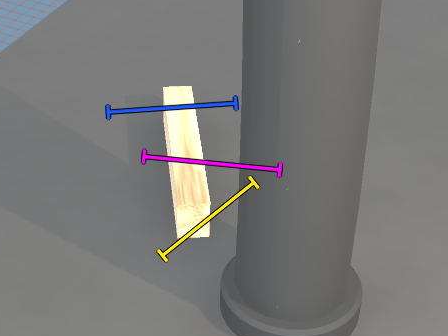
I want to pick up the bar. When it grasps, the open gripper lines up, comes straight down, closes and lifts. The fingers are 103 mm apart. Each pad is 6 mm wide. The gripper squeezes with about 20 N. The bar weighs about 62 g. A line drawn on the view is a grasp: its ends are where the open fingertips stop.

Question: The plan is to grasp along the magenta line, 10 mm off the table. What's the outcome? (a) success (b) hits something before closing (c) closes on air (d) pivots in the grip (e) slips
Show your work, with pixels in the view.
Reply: Open fingertips: (144, 156) and (279, 169)
Way in: clear.
The fingers overlap it by 22 mm from their tips.
Width at the pads: 22 mm
Once gripped, the pads press on it head-on.
Weight: about 62 g
Center of mass: (184, 157), 4 mm horizontally from the middle of where it's gripped
The pads can hold that.
Answer: a
